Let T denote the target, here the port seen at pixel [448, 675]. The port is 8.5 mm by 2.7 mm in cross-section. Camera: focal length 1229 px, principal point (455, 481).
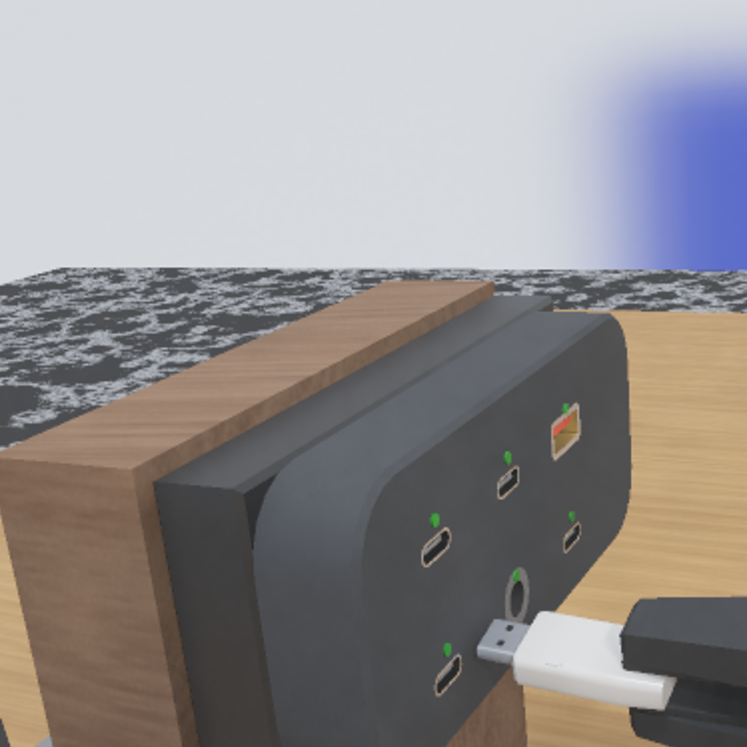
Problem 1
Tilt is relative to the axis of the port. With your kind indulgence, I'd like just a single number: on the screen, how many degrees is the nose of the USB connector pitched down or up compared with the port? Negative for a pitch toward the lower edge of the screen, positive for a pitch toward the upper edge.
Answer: +3°

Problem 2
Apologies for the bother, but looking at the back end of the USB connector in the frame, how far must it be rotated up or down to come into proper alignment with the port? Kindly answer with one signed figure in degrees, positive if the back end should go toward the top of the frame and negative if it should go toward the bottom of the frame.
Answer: +3°

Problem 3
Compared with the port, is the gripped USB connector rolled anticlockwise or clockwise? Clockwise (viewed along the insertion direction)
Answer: Anticlockwise

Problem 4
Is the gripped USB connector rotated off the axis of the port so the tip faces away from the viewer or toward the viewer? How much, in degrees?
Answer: Toward, 2°

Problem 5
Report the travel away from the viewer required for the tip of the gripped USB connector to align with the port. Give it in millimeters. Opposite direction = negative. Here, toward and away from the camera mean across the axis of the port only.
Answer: -9

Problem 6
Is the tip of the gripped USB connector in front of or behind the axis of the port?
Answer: Behind

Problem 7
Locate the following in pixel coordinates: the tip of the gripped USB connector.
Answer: (486, 637)

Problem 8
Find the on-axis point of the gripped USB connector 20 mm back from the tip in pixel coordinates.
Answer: (609, 662)

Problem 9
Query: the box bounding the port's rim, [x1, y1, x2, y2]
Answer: [435, 656, 460, 693]

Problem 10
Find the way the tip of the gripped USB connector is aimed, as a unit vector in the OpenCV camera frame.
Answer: [-0.91, -0.13, 0.40]

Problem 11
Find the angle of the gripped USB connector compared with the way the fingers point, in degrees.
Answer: 3°

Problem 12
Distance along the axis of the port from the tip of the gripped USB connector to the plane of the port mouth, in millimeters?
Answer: 1 mm

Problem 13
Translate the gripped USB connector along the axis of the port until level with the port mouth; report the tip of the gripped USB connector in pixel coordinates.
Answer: (477, 636)
